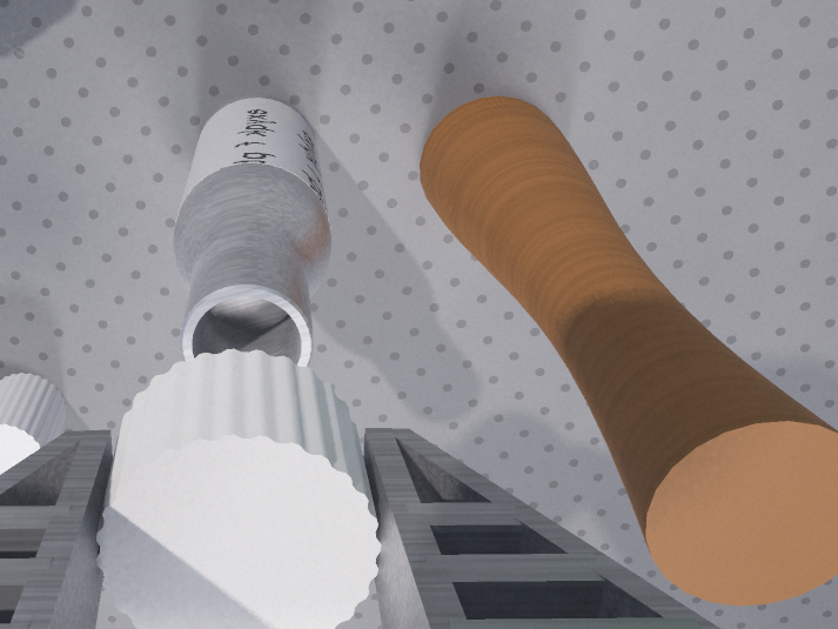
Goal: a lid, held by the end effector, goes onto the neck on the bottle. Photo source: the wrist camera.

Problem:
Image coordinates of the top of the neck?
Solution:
(246, 346)
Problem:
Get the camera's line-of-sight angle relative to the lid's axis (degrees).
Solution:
37
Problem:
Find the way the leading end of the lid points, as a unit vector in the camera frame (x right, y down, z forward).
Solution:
[-0.01, -0.34, 0.94]
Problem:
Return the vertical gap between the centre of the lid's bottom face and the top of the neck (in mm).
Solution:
29.3
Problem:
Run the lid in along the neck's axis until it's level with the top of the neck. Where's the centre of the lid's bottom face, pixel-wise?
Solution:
(246, 312)
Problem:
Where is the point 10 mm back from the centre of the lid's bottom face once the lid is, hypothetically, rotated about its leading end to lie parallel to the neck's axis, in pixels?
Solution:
(233, 528)
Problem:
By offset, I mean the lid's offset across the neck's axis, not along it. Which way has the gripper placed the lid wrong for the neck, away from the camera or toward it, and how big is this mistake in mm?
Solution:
Toward the camera, 5.0 mm.
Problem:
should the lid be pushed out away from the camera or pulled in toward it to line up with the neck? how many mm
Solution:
pushed out away from the camera, 5.0 mm
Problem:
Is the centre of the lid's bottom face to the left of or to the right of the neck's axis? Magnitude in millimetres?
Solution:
0.3 mm left
